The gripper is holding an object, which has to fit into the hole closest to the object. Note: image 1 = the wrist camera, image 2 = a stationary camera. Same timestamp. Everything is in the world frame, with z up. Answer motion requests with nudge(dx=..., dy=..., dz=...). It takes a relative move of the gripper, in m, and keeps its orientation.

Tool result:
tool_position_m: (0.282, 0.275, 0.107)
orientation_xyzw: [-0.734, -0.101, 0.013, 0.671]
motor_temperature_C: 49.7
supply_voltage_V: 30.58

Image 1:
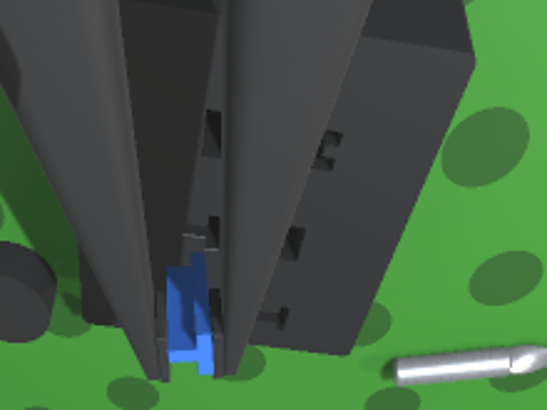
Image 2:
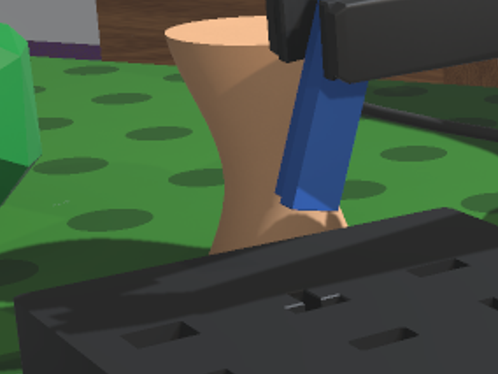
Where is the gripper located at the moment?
(0.282, 0.275, 0.107)
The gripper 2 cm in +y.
nudge(dx=0.000, dy=0.020, dz=0.000)
